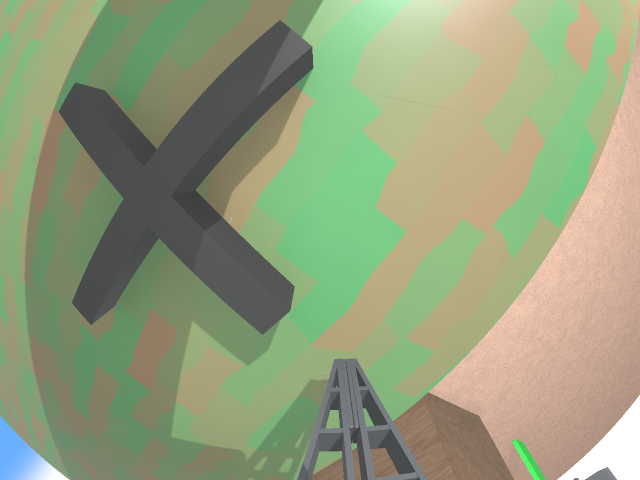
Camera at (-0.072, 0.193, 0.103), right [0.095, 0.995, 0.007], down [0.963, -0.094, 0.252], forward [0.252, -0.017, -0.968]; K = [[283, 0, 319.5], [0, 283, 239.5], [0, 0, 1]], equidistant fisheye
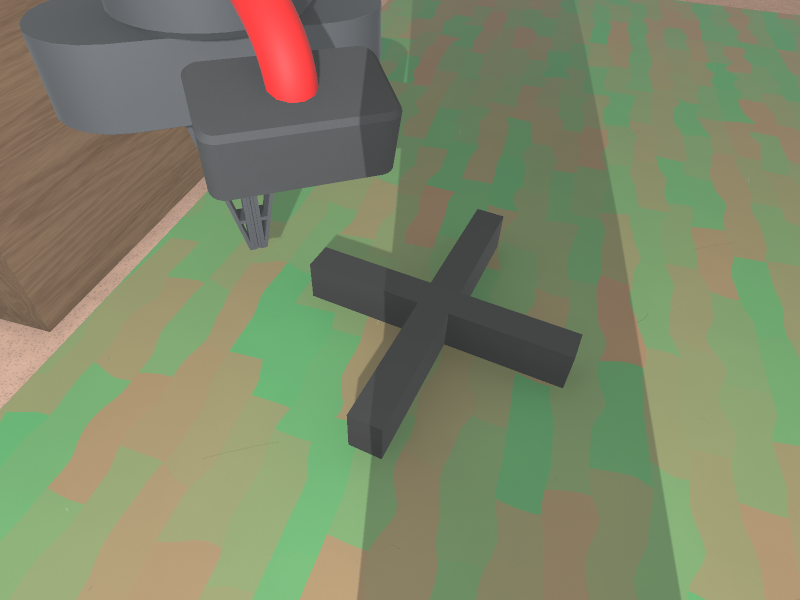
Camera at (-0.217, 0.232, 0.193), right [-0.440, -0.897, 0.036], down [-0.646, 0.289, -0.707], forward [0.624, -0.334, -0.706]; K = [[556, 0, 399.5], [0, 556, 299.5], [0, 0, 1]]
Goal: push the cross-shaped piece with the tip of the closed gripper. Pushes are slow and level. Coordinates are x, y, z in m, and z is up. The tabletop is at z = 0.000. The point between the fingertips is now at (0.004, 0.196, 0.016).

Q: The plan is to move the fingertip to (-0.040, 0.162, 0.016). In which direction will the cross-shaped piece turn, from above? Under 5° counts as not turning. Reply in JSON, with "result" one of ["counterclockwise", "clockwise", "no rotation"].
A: {"result": "no rotation"}

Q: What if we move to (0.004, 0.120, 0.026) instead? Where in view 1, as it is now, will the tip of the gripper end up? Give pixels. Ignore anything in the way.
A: (162, 382)

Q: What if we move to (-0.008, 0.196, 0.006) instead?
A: (341, 331)

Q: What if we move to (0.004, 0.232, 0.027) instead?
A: (442, 371)

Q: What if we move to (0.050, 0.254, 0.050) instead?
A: (486, 463)

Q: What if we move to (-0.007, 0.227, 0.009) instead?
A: (416, 327)
